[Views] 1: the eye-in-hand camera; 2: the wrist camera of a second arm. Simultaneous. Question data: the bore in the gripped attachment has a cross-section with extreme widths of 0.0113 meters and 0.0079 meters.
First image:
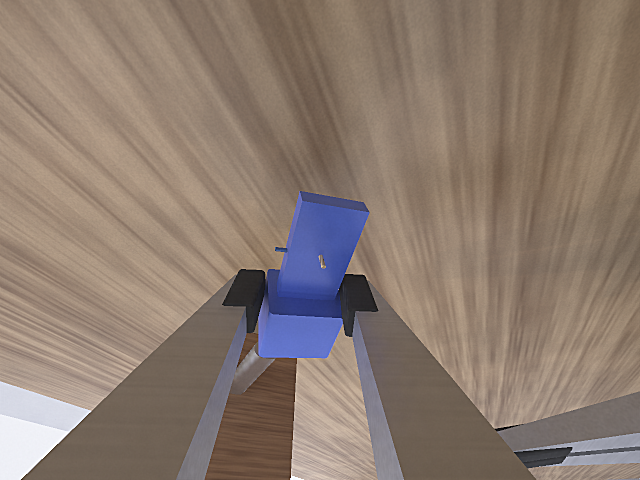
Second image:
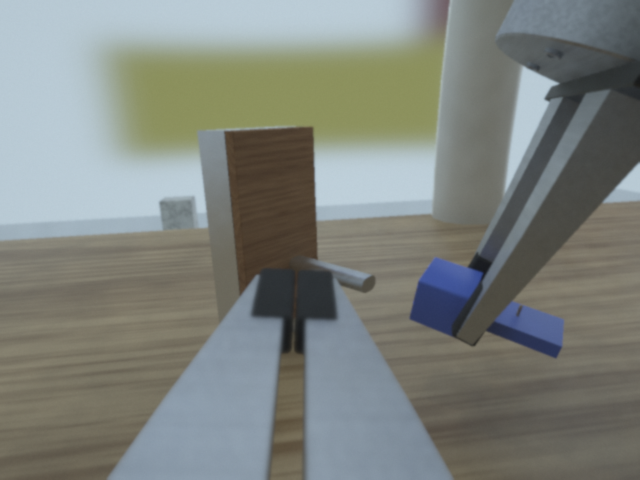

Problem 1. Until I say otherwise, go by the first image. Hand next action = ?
Swing the gripped attachment's tail end 12° right and 11° down in the image, pivoting on its leading end. Roll it 5° clockwise, as seen from its tail end. Shift the gripped attachment 5.3 mm up in the image. Then slide it straight on.
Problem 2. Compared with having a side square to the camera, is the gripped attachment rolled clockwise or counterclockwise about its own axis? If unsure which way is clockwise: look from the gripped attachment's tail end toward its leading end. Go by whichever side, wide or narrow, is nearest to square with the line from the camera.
counterclockwise
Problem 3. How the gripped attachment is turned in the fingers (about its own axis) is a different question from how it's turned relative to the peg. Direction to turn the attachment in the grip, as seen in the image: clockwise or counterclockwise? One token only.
clockwise
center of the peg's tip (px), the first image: x=267, y=349
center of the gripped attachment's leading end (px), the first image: x=292, y=333
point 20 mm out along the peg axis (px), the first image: x=286, y=326
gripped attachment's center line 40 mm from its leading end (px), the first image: x=324, y=234
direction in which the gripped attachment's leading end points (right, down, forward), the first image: [-0.26, 0.80, 0.54]
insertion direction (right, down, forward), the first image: [-0.46, 0.62, 0.64]
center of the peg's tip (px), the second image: x=369, y=284
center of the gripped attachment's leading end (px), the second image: x=422, y=287
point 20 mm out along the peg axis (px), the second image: x=409, y=295
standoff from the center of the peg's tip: 25.6 mm
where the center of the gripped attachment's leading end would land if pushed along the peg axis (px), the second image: x=369, y=272
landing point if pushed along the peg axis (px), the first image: x=265, y=362
